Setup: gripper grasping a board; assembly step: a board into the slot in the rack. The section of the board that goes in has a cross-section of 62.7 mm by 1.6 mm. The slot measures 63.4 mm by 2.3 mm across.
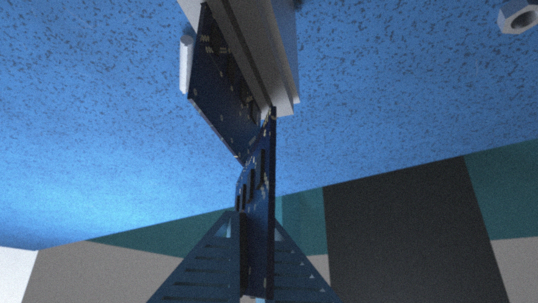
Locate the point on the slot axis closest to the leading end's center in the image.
(250, 155)
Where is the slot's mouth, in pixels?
(253, 66)
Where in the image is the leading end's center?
(250, 155)
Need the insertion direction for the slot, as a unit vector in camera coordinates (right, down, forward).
[0.03, -0.90, 0.44]
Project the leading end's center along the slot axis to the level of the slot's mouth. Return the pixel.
(253, 66)
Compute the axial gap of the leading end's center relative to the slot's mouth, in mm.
41.1 mm
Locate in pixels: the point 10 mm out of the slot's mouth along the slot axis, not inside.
(252, 85)
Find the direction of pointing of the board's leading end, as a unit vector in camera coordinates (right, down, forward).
[0.05, -0.92, 0.39]
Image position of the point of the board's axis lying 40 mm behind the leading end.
(244, 278)
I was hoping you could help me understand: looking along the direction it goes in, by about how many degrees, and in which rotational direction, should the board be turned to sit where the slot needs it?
29° counterclockwise
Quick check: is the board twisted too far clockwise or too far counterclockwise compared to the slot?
clockwise
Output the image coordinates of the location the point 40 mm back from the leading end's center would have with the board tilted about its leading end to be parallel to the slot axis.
(246, 277)
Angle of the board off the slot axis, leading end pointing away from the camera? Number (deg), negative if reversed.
-3
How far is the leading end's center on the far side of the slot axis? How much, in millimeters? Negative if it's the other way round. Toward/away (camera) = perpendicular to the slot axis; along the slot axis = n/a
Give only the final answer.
0.0
